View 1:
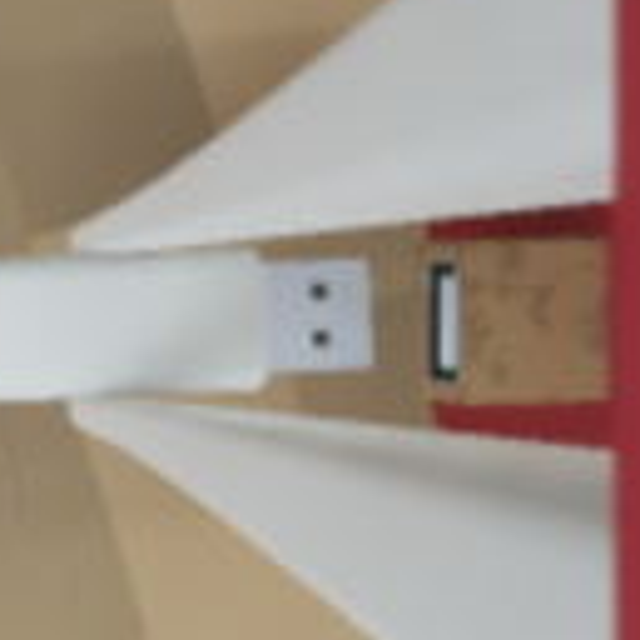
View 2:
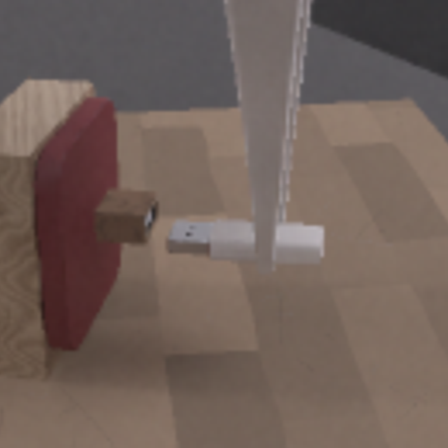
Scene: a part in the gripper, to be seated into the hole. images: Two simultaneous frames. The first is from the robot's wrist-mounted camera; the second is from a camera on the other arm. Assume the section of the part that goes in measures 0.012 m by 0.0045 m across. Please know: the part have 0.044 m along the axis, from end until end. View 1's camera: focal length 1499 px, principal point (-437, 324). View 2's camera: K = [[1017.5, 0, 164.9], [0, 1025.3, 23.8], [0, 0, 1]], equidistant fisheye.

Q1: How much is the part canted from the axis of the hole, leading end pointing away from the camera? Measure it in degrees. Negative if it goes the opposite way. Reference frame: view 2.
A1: -1
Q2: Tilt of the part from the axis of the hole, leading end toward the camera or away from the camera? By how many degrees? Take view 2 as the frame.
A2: toward, 1 deg
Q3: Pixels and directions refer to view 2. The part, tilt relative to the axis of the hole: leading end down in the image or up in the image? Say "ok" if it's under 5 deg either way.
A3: ok
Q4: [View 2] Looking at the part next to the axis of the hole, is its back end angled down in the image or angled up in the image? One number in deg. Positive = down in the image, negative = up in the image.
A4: 0
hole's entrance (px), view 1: (442, 322)
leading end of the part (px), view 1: (361, 313)
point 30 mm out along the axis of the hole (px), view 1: (164, 329)
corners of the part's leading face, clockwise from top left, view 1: (348, 259), (369, 257), (374, 368), (353, 366)
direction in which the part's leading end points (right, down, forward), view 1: [1.00, -0.05, -0.01]
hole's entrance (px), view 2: (151, 218)
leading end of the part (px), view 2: (171, 236)
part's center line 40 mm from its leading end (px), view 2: (308, 245)
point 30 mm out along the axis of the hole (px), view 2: (253, 225)
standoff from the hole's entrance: 6 mm
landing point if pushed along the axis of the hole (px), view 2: (150, 234)
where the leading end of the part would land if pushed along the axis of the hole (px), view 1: (417, 311)
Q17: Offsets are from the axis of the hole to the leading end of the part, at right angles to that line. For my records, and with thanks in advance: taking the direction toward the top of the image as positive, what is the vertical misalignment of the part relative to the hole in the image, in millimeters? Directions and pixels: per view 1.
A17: +1 mm
